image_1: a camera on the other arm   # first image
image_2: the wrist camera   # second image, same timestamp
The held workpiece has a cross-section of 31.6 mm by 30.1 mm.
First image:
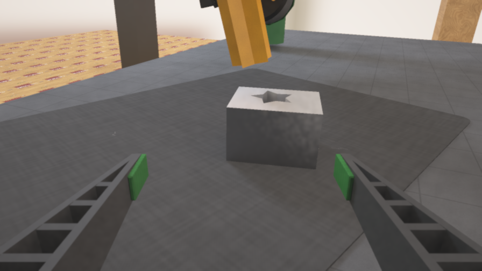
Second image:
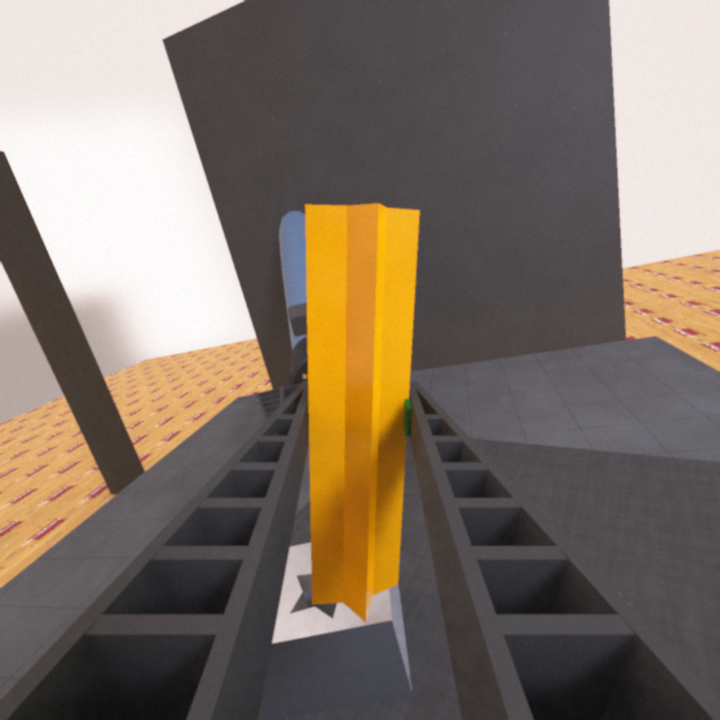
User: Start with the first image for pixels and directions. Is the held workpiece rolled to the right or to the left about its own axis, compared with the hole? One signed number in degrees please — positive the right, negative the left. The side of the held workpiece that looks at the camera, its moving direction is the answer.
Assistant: -2

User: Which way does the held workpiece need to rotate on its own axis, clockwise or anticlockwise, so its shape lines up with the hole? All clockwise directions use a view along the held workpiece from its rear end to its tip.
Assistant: Anticlockwise

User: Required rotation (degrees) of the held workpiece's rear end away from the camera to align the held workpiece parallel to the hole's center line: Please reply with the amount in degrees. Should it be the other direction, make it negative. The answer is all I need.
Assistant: -1

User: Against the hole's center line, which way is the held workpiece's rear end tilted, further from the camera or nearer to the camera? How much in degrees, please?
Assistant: Further, 1 deg

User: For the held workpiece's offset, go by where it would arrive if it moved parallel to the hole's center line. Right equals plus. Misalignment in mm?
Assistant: -16.2 mm

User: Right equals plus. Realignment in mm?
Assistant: 16.2 mm

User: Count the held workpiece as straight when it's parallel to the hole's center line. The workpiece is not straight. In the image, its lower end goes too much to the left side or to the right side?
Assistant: right

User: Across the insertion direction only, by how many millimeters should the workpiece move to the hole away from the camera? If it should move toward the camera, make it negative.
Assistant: -22.3 mm

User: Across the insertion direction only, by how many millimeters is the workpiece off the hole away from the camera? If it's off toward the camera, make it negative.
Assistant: +22.3 mm
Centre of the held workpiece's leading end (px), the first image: [252, 62]
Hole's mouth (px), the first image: [272, 97]
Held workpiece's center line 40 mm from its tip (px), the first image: [241, 8]
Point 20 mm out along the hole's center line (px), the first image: [274, 69]
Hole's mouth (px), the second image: [323, 587]
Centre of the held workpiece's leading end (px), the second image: [352, 582]
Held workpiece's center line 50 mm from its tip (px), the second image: [354, 461]
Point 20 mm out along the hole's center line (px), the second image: [311, 550]
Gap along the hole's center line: 20.1 mm
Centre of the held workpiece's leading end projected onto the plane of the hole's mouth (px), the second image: [364, 624]
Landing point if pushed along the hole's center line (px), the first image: [251, 87]
